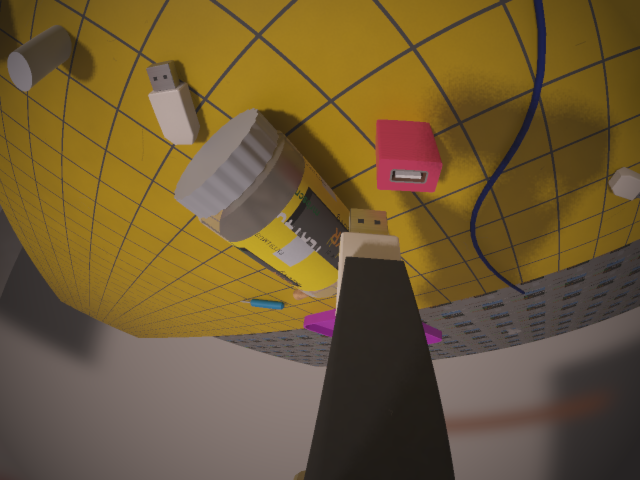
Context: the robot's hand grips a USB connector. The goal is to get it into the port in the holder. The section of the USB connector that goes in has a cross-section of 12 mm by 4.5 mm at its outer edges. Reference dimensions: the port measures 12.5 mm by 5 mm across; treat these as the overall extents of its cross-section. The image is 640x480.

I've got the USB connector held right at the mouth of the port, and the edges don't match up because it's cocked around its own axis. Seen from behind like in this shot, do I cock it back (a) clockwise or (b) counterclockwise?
b

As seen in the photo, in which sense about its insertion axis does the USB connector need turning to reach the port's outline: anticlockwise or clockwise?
anticlockwise

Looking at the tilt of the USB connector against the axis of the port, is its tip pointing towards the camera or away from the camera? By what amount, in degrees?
6.1 deg away

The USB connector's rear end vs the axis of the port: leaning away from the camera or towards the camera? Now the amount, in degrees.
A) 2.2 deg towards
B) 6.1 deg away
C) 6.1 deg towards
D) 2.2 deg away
C

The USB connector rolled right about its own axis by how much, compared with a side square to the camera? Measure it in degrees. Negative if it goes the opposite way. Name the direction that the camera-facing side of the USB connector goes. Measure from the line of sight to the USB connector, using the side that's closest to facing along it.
9.9

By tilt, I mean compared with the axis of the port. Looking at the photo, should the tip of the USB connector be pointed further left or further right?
It should be pointed further right.

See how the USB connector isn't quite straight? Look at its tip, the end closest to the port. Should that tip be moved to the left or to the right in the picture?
Right

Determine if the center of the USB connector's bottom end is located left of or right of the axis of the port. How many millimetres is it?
15.4 mm left

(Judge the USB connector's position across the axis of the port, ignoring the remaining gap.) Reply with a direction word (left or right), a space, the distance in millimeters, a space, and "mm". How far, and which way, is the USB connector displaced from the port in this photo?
left 15.4 mm
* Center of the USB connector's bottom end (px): (367, 213)
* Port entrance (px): (408, 176)
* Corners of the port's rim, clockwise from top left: (392, 170), (426, 172), (424, 182), (391, 180)
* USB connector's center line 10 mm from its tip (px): (368, 236)
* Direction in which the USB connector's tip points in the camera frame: [0.09, -0.77, 0.64]
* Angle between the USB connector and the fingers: 1.8 deg
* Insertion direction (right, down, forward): [0.11, -0.83, 0.54]
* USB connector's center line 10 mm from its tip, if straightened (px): (367, 238)
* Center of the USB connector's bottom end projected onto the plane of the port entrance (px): (367, 180)
